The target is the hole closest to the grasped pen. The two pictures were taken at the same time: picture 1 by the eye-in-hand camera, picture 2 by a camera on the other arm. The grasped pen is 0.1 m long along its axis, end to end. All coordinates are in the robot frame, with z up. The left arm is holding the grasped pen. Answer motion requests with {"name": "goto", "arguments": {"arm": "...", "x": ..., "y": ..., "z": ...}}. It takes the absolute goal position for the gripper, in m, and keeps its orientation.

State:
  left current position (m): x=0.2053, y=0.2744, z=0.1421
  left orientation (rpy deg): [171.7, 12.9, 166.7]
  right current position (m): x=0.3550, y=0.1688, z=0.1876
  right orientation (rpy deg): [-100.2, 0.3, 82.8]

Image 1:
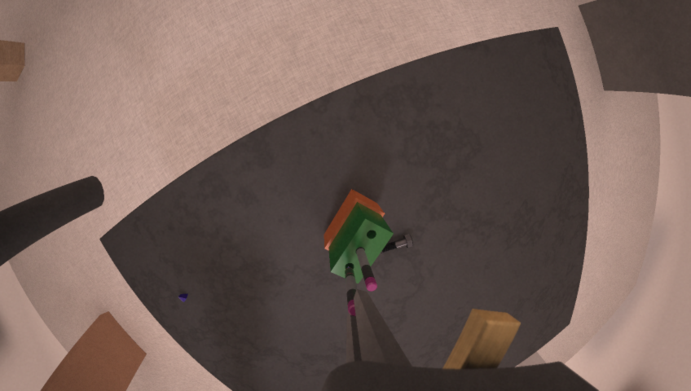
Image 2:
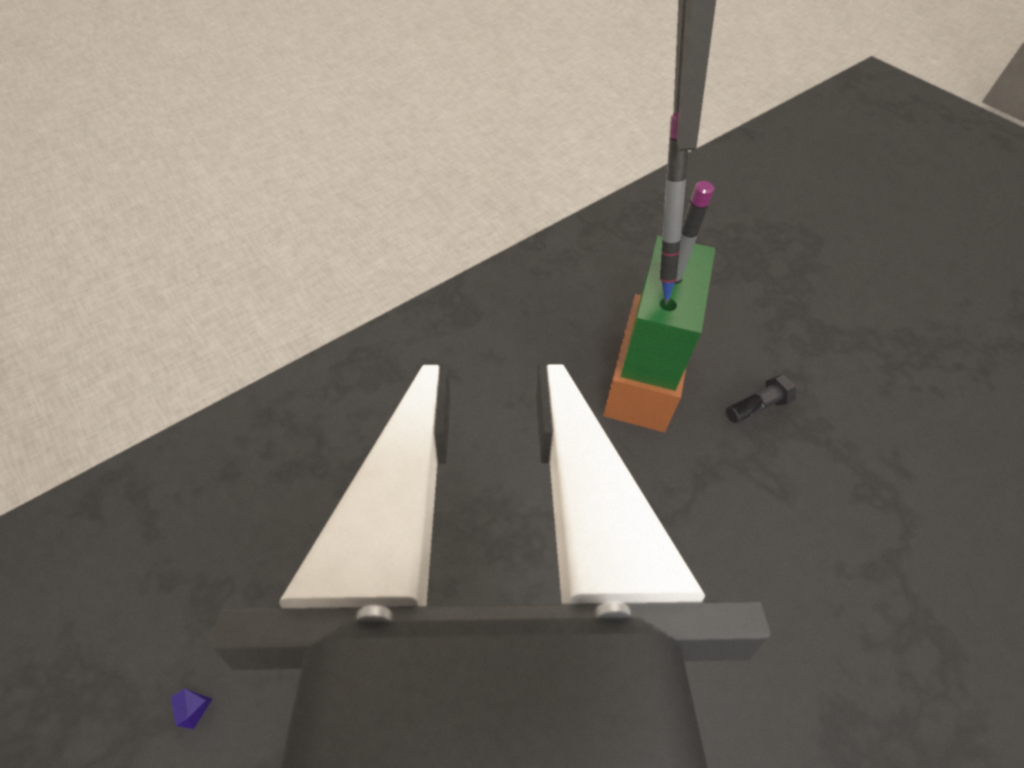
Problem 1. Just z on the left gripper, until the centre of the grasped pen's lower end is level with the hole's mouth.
{"name": "goto", "arguments": {"arm": "left", "x": 0.2053, "y": 0.2744, "z": 0.1418}}

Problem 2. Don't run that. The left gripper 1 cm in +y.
{"name": "goto", "arguments": {"arm": "left", "x": 0.2053, "y": 0.2844, "z": 0.1421}}
